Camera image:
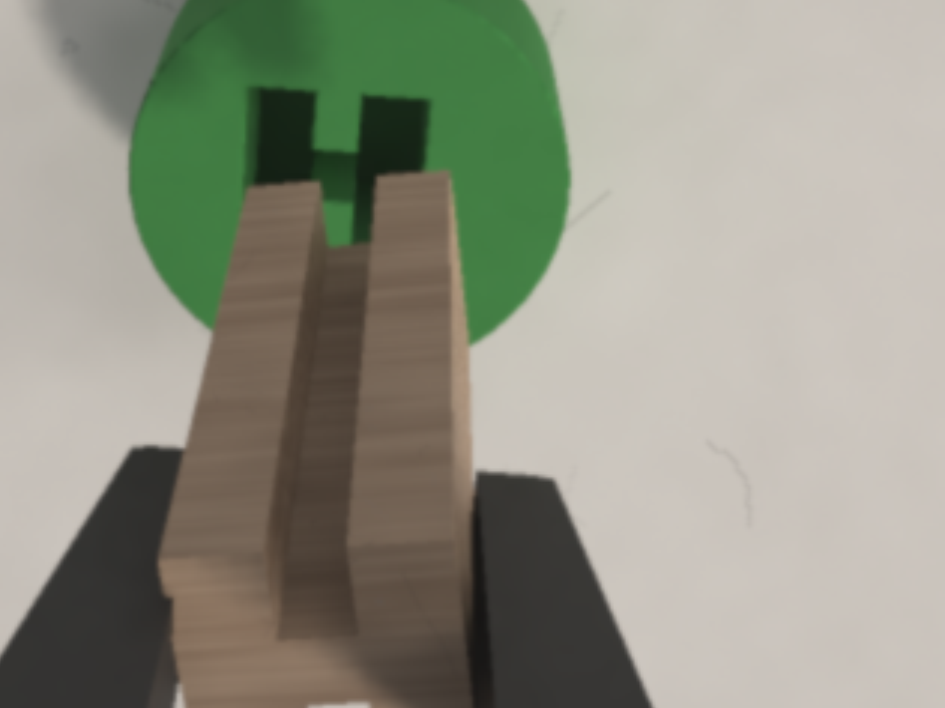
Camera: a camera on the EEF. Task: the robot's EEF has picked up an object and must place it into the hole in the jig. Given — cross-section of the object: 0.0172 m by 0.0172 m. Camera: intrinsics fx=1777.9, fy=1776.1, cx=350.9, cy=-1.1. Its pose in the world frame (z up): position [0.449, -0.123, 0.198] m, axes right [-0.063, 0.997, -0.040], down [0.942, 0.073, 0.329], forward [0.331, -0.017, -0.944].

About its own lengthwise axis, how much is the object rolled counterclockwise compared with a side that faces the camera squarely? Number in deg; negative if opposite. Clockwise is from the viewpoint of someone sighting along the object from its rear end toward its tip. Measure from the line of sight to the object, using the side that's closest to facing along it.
11
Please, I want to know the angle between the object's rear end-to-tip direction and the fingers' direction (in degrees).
0°
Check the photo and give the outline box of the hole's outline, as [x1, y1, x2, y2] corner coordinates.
[240, 88, 427, 262]
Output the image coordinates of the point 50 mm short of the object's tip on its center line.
(323, 668)
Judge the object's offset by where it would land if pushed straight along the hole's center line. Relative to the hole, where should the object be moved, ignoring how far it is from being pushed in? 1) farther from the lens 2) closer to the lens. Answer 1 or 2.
1
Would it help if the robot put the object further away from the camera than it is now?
Yes
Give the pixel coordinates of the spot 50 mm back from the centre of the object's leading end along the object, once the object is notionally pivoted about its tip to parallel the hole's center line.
(329, 668)
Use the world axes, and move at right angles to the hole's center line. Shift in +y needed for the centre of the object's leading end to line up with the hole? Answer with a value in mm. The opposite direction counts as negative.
-3.4
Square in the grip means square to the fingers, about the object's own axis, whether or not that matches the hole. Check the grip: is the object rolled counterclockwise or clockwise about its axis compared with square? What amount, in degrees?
Counterclockwise, 10°
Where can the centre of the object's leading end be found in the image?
(359, 269)
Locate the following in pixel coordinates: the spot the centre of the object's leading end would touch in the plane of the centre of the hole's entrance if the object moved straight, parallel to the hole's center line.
(368, 161)
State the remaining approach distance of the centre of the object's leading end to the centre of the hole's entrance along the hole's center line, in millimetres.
22.4 mm
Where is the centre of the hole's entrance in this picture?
(332, 176)
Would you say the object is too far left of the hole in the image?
No
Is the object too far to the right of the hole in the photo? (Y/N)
Y
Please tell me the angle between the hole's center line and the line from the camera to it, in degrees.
25°
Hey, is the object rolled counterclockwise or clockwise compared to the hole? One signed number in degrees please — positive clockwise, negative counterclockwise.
-10
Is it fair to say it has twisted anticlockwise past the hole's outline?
Yes
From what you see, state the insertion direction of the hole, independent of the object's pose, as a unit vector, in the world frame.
[0.00, 0.00, -1.00]
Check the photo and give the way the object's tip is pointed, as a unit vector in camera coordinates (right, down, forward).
[0.05, -0.33, 0.94]
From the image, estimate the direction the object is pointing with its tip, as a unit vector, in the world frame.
[0.00, 0.01, -1.00]
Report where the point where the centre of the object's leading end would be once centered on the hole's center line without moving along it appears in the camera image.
(319, 286)
